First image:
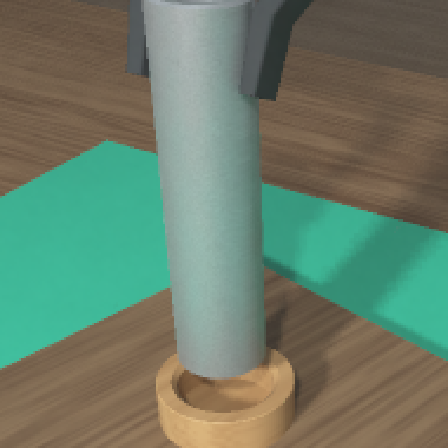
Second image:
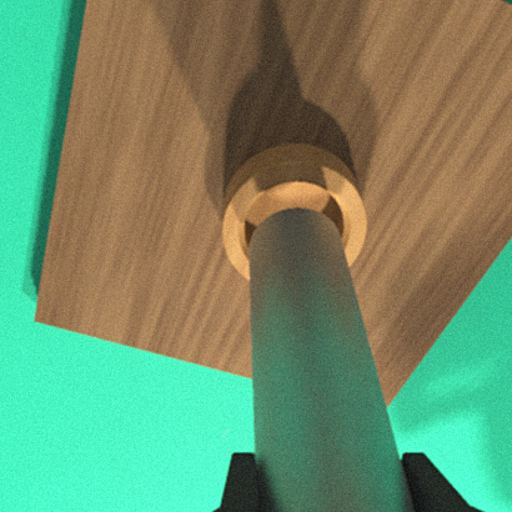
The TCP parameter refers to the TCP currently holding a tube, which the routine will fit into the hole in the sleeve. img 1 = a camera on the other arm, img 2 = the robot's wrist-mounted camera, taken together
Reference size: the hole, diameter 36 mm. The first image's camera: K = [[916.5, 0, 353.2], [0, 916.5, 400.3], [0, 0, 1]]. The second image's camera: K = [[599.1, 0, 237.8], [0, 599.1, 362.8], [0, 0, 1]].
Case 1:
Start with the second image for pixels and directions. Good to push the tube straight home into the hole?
Yes. It's lined up and straight, so push it straight in.

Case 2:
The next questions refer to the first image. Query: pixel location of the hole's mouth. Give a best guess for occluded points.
(225, 378)

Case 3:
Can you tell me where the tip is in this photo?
(222, 352)

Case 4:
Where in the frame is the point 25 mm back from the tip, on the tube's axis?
(218, 293)

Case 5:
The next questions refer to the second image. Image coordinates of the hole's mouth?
(294, 232)

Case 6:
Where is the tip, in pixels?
(295, 250)

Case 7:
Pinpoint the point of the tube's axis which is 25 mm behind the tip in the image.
(301, 291)

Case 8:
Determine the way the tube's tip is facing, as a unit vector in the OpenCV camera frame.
[0.00, -0.65, 0.76]

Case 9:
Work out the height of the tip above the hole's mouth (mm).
12.1

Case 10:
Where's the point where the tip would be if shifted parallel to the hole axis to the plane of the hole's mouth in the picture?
(292, 233)

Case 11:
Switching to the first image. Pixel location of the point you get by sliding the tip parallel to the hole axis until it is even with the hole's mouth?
(223, 378)

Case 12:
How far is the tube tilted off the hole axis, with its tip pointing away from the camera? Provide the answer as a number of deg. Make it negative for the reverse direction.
-0.3
